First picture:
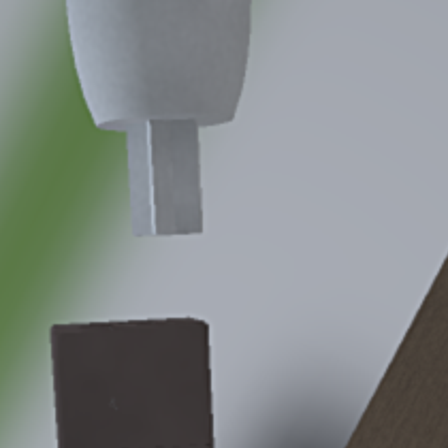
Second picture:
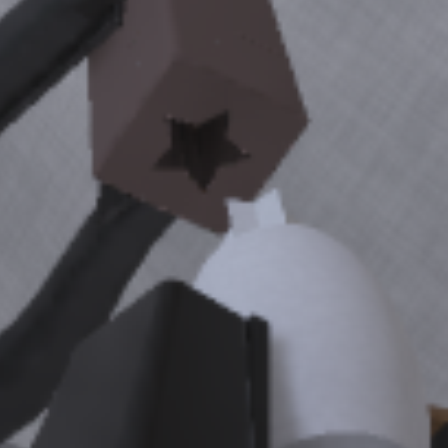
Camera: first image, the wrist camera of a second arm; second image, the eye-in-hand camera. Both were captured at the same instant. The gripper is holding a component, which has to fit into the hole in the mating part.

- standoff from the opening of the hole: 8.4 mm

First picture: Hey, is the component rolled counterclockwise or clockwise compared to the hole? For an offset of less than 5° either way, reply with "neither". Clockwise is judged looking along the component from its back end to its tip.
counterclockwise

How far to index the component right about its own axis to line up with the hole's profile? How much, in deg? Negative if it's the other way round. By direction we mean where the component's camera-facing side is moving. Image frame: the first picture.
-8
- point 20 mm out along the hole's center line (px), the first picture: [113, 116]
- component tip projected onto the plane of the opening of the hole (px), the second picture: [247, 170]
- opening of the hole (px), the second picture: [200, 150]
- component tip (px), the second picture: [258, 220]

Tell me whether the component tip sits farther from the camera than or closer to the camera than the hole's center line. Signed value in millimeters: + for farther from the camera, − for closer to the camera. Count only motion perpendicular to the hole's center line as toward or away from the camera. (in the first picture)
0.5

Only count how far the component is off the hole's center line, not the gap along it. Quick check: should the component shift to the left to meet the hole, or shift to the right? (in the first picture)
It should shift to the left.

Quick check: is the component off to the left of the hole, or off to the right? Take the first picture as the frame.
It's off to the right.

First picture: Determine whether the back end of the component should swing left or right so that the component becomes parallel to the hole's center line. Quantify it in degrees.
0°
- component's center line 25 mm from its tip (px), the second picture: [303, 402]
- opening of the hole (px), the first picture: [125, 322]
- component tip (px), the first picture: [170, 234]
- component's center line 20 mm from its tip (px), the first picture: [160, 24]
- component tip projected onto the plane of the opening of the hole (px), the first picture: [175, 320]

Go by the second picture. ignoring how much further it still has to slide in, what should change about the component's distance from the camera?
make it closer

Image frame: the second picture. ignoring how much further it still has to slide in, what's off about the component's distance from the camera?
it's too far
